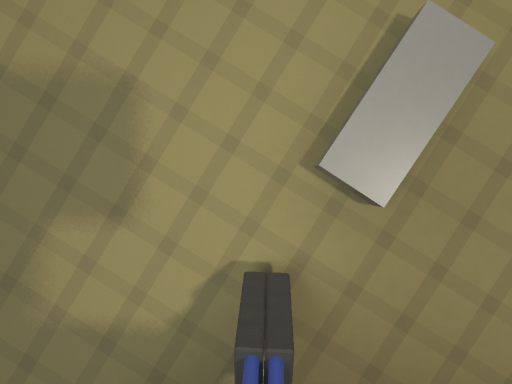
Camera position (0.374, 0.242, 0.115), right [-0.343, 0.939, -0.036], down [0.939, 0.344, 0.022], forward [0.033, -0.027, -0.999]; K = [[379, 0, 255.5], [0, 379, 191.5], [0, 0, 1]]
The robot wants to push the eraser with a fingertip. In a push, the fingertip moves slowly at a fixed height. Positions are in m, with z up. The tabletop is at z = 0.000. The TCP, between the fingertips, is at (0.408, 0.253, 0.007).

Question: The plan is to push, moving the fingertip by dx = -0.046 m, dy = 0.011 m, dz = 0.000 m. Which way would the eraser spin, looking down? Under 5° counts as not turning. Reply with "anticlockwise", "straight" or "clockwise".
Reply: straight

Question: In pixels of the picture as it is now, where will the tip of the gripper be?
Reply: (358, 170)

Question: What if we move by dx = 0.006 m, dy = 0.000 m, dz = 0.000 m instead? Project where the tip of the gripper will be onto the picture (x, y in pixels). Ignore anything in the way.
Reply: (258, 328)
